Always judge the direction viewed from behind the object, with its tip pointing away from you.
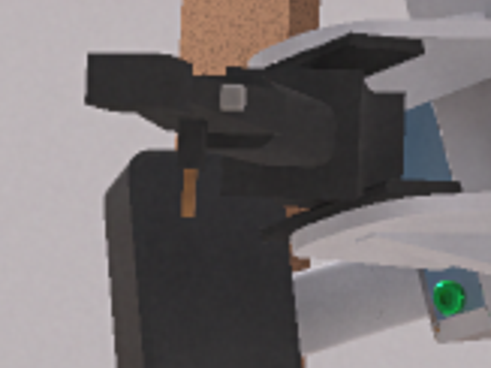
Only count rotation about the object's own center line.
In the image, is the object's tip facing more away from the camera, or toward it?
Toward
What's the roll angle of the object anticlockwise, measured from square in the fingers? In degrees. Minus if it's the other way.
18
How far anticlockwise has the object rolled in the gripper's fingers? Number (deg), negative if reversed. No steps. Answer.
18
